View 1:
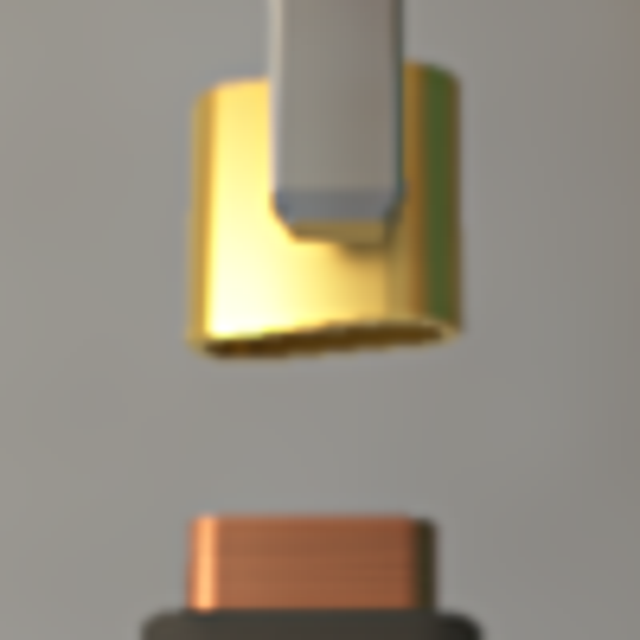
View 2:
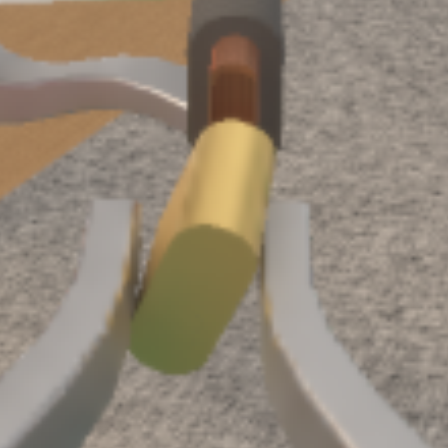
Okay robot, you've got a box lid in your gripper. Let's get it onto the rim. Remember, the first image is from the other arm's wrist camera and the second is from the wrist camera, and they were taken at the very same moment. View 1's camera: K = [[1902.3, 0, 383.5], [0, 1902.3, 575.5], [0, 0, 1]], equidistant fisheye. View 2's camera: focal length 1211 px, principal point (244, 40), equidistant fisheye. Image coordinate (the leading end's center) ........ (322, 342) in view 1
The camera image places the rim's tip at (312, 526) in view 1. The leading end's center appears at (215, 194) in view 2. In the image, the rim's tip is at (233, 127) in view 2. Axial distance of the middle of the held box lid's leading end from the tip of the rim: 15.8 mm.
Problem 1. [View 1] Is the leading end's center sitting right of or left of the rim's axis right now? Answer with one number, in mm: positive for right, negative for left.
1

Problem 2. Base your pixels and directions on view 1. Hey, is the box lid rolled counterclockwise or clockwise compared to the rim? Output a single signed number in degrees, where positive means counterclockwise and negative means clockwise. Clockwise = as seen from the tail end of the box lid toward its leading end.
-21.6

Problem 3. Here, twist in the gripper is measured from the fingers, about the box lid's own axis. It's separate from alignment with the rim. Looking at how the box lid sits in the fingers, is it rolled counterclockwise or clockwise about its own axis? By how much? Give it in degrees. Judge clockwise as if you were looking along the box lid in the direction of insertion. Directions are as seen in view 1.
21.6° clockwise

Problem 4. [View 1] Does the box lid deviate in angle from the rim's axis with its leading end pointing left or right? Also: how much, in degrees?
0.1° right

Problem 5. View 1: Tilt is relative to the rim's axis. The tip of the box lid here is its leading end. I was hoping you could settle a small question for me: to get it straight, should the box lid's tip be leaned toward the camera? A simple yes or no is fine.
Yes

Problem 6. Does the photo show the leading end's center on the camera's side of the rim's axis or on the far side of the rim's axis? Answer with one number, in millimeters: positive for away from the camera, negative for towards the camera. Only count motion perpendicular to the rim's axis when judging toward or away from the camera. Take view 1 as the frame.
-2
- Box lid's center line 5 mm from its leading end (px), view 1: (323, 286)
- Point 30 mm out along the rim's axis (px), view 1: (316, 201)
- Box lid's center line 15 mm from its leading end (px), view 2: (198, 263)
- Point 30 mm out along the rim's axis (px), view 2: (227, 255)
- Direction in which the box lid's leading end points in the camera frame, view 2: [0.12, -0.46, 0.88]
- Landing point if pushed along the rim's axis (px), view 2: (219, 131)
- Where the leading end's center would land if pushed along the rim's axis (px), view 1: (320, 520)

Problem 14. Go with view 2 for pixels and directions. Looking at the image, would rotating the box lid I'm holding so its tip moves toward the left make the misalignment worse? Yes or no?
No
